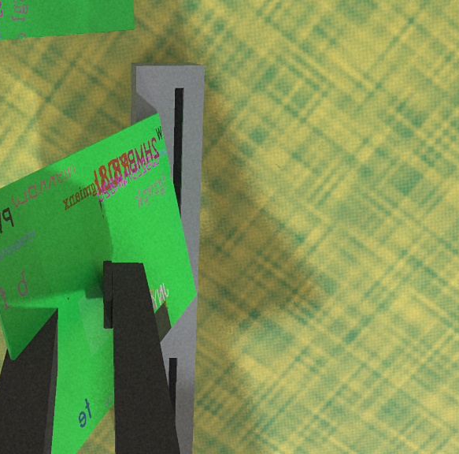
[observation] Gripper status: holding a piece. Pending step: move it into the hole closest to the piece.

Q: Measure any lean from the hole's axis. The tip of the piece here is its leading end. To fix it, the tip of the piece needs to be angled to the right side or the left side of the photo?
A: It needs to be angled to the left side.

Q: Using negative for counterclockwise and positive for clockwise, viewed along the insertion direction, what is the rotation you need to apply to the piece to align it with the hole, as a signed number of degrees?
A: +12.9°

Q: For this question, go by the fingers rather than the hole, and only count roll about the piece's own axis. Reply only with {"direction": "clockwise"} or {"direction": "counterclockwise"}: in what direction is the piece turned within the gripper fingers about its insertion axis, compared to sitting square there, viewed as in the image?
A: {"direction": "counterclockwise"}

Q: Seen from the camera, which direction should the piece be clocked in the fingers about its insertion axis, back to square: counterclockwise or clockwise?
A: clockwise

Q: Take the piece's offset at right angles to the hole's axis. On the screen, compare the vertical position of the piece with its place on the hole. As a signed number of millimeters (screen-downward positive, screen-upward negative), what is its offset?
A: +5.3 mm

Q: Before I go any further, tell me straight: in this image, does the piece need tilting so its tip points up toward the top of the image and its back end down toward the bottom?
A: No
